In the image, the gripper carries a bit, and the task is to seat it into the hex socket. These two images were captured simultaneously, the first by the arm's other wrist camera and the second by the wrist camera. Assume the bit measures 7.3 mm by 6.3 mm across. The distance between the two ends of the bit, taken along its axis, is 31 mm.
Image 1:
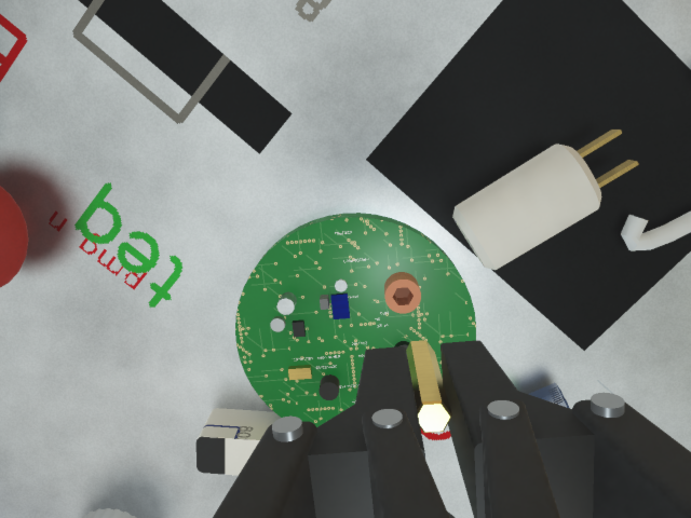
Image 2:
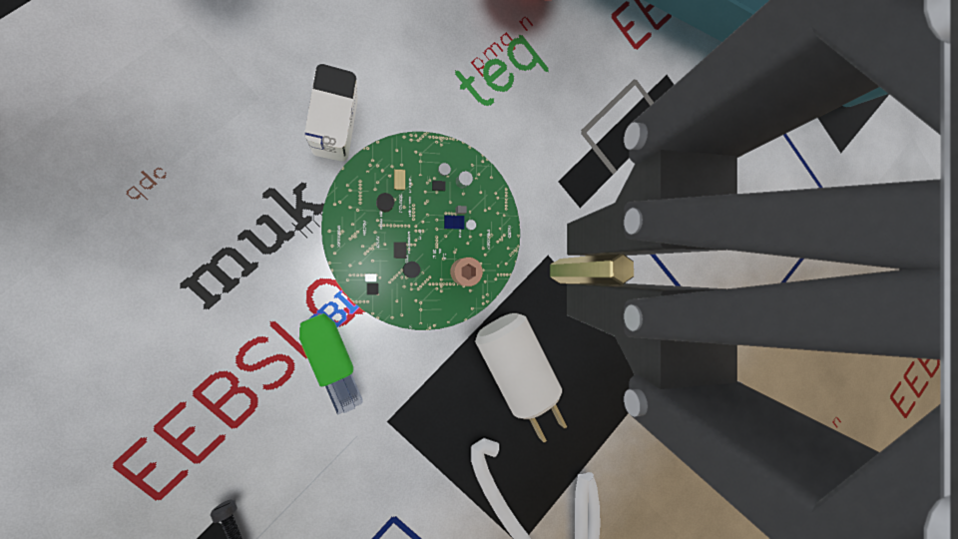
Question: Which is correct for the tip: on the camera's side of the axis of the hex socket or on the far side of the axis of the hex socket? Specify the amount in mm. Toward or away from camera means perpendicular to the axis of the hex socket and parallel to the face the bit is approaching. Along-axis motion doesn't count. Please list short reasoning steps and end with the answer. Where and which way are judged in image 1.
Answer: Image 1: tip at [419, 352], hex socket at [403, 296]
Image 2: tip at [559, 270], hex socket at [468, 271]
Let g be the gap along the axis, d the offset away from image 1's camera, and s the offset to the right in image 1
s ≈ 1.1 mm
In image 1 it looks 13.8 mm out along the axis: 0.32 g + 0.95 d - 0.01 s = 13.8
In image 2 it looks 27.2 mm out along the axis: 0.24 g - 0.96 d + 0.12 s = 27.2
Solving: g = 72.8 mm, d = -10.0 mm
=> Camera's side, 10.0 mm
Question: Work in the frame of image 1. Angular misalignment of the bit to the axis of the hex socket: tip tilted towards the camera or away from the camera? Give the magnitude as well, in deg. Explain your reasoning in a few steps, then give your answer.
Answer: If it were straight, the bit would be seen about 24° from end-on
It's seen about 23° from end-on
Its tail end leans 24 - 23 = 1° towards the camera, so its tip points away from the camera
=> Away, 1 degree
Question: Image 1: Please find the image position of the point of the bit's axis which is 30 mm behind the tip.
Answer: [432, 415]
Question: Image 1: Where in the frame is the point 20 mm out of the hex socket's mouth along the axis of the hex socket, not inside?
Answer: [407, 315]
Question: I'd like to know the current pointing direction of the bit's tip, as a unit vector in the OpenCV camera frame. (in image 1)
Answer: [0.04, -0.23, 0.97]
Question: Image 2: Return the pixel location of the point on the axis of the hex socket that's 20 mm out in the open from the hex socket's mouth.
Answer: [480, 271]
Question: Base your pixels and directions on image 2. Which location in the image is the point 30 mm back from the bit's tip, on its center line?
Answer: [621, 269]
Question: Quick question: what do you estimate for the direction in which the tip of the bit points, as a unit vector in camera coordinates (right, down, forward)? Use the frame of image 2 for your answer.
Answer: [-0.28, 0.02, 0.96]
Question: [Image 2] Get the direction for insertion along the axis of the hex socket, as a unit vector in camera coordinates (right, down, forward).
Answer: [-0.27, 0.01, 0.96]
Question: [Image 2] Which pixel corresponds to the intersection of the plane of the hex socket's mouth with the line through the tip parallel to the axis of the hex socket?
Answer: [489, 271]
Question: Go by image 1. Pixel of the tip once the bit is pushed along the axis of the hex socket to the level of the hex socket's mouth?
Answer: [400, 270]
